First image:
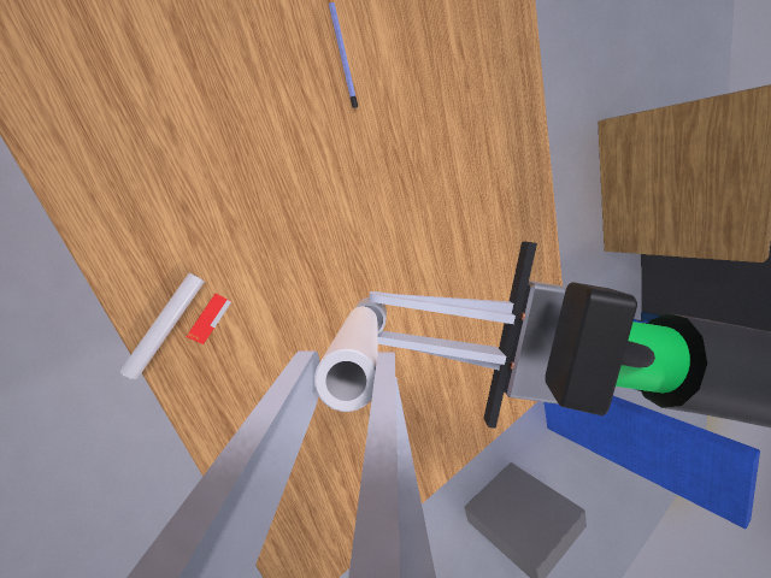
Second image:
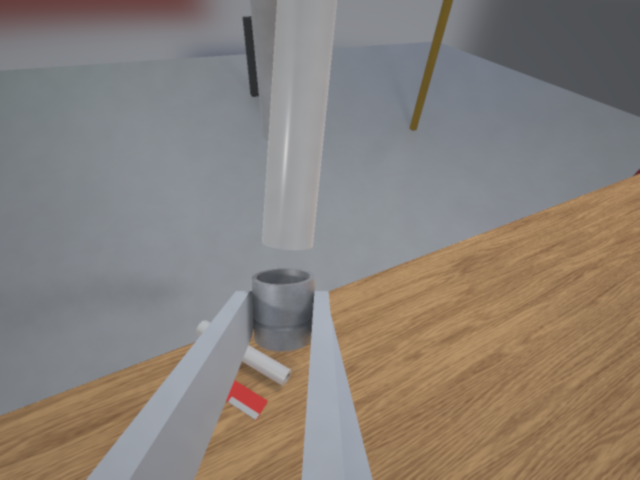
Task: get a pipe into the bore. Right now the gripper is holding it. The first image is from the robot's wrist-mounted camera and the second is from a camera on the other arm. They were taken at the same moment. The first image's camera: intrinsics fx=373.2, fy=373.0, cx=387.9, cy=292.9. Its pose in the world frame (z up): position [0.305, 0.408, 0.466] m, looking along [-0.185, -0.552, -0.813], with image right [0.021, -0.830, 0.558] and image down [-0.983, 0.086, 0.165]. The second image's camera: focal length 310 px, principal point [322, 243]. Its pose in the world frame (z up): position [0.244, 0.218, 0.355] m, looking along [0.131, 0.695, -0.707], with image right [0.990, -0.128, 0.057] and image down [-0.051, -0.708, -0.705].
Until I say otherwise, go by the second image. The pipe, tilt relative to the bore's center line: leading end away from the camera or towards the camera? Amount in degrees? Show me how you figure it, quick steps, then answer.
If it were straight, the pipe would be seen about 80° from end-on
It's seen about 77° from end-on
Its tail end leans 80 - 77 = 3° towards the camera, so its leading end points away from the camera
Answer: away, 3°

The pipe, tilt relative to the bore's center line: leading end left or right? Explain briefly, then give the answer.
Leading end at [287, 243]
50 mm back along its center line: [299, 94]
If it were straight, that would be at [284, 94]
The difference has a component of 14.9 px right
At about 3.07 px/mm, that's 14.9 / 3.07 = 4.9 mm
Its tail end leans asin(4.9 / 50) = 6° that way, so its leading end points left
Answer: left

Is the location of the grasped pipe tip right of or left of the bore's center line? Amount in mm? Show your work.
Leading end at [287, 243], bore at [283, 276]
Gap along the axis ≈ 11.1 mm
Pushed straight in, it lands at [288, 273]
Its miss has a component of 4.6 px right
Scale that way ≈ 2.8 px/mm
Offset = 4.6 / 2.8 = 1.6 mm
Answer: right, 1.6 mm

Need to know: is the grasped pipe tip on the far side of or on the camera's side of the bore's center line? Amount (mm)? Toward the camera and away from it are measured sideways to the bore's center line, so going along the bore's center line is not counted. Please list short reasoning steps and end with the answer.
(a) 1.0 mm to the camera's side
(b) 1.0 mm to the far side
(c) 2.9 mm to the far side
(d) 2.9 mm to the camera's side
The second image: leading end at [287, 243], bore at [283, 276]
The first image: leading end at [362, 321], bore at [368, 320]
Let g be the gap along the axis, d the offset away from the second image's camera, and s the offset to the right in the second image
s ≈ 1.7 mm
In the second image it looks 11.5 mm out along the axis: 0.96 g + 0.28 d = 11.5
In the first image it looks -3.2 mm across the axis (right is positive): -0.96 d - 0.26 s = -3.2
Solving: g = 11.1 mm, d = 2.9 mm
Answer: c
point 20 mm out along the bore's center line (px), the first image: [365, 327]
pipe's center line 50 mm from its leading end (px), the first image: [358, 335]
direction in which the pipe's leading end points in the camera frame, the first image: [-0.03, -0.06, 1.00]
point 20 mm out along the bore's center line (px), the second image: [282, 220]
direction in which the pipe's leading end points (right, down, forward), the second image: [-0.10, 0.97, 0.21]
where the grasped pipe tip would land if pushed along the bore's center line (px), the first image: [363, 317]

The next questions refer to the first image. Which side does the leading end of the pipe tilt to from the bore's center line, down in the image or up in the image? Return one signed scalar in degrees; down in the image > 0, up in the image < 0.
5

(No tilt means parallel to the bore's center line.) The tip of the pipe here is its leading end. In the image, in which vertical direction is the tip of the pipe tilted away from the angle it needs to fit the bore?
Down
